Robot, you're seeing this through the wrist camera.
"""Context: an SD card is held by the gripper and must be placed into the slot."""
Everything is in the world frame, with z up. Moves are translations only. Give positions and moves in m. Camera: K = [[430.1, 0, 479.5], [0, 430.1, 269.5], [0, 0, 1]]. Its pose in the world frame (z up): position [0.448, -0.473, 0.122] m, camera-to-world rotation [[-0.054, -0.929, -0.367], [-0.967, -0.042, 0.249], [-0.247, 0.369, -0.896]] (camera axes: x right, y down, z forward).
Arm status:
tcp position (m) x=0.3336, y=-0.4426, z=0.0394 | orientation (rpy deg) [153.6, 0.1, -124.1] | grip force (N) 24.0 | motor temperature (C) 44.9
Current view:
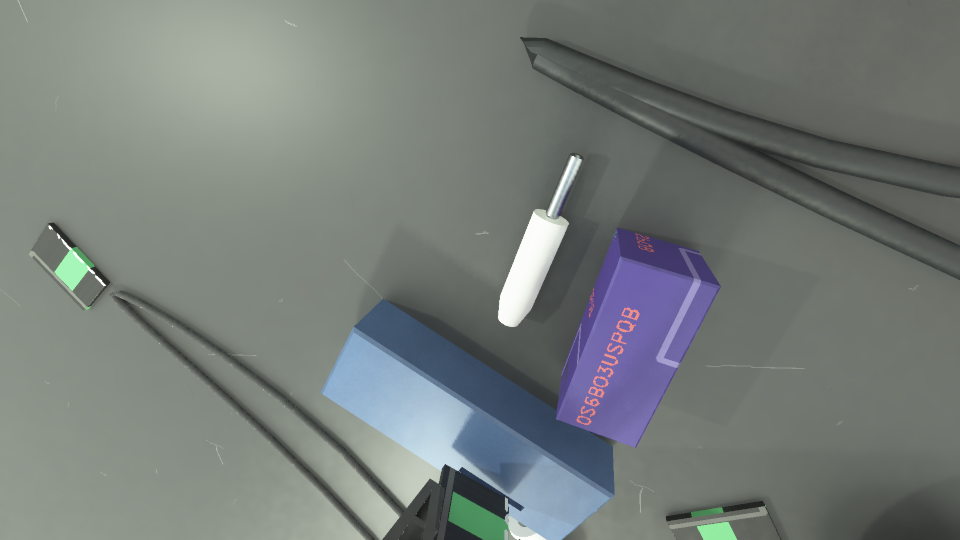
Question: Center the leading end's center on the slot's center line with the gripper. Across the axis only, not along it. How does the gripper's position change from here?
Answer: x=-0.0044, y=-0.0044, z=0.0000
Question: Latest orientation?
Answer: [153.6, 0.1, -124.1]
